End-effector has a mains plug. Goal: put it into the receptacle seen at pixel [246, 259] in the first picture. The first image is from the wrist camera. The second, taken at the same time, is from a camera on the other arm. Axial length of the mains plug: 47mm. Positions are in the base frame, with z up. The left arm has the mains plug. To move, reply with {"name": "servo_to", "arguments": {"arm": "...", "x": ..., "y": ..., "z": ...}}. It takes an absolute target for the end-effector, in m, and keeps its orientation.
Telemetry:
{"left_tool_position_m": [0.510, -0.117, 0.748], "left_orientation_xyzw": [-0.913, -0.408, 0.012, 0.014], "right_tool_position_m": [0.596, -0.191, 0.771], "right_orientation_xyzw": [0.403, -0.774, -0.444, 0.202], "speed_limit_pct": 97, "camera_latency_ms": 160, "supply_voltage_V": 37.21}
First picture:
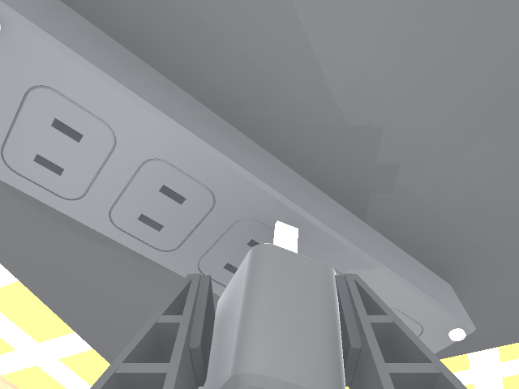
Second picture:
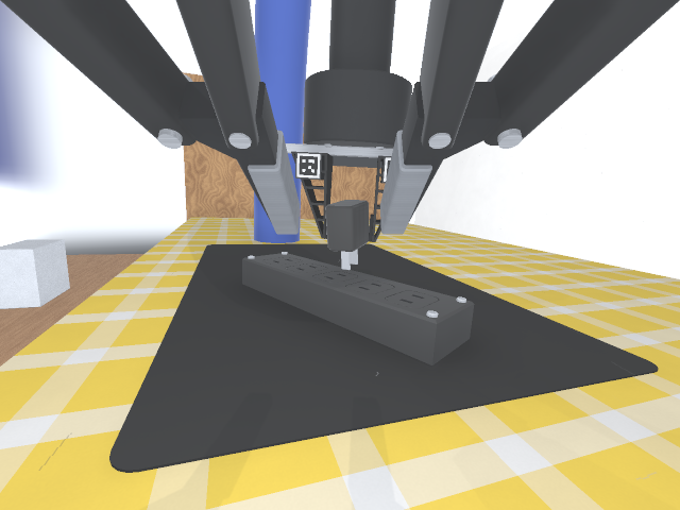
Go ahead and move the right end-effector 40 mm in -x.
{"name": "servo_to", "arguments": {"arm": "right", "x": 0.556, "y": -0.191, "z": 0.771}}
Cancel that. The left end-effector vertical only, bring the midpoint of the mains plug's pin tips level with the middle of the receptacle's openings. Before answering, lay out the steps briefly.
Now at [0.510, -0.117, 0.748]
Move by [0.000, 0.000, -0.005]
x: 0.510 + 0.000 = 0.510
y: -0.117 + 0.000 = -0.117
z: 0.748 - 0.005 = 0.743
Answer: {"name": "servo_to", "arguments": {"arm": "left", "x": 0.510, "y": -0.117, "z": 0.743}}
